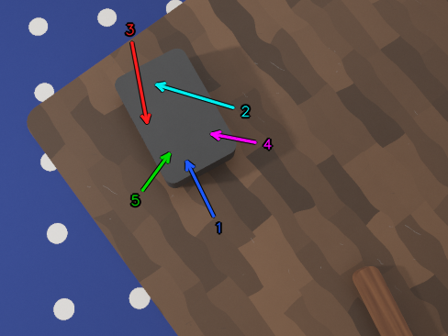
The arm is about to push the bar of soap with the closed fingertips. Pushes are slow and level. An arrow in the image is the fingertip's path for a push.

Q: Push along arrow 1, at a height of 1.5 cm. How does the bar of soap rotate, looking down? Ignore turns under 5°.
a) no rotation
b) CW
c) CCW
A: a
